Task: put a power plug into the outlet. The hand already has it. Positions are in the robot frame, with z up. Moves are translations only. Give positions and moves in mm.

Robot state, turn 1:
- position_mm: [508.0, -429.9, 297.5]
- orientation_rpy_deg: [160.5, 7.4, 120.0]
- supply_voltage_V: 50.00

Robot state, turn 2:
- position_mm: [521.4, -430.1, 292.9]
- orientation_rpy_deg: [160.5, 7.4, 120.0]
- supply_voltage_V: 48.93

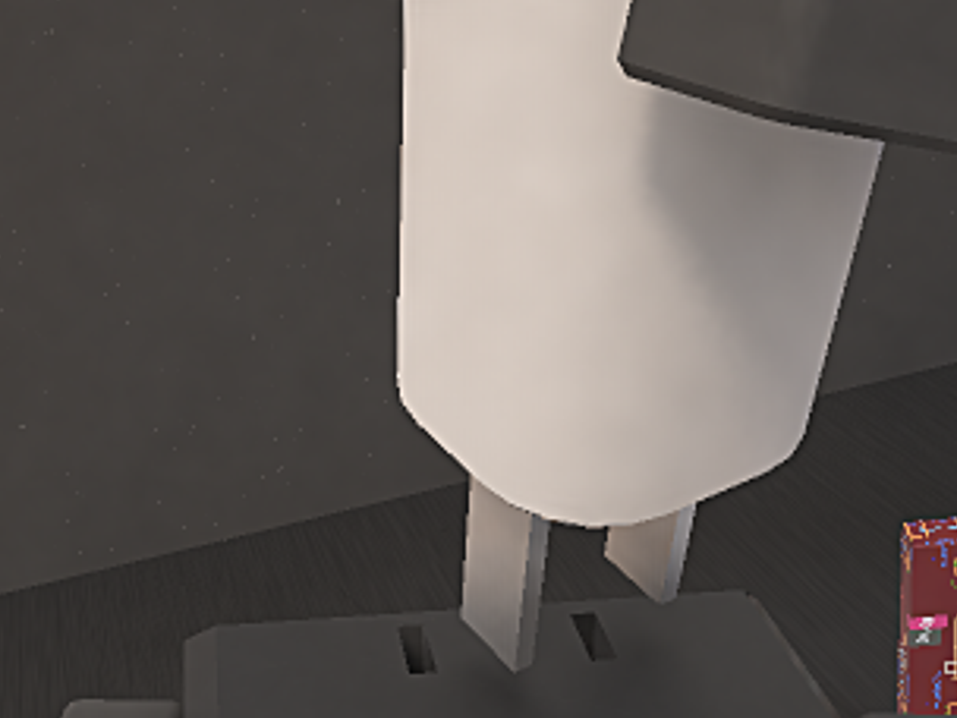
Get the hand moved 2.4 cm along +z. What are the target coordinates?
[521.4, -430.1, 316.9]
